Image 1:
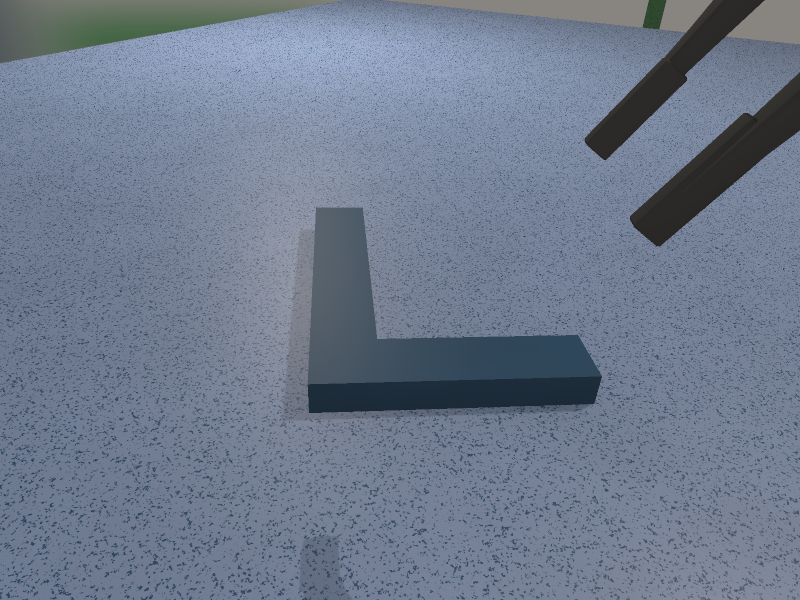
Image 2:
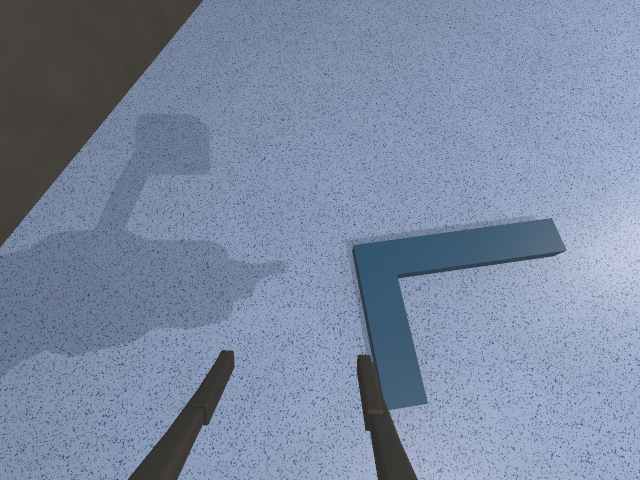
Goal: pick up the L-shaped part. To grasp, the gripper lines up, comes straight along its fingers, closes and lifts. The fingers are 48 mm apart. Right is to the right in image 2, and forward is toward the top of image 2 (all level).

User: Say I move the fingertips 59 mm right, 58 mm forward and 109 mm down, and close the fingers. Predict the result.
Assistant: It's held firmly, and lifts cleanly.
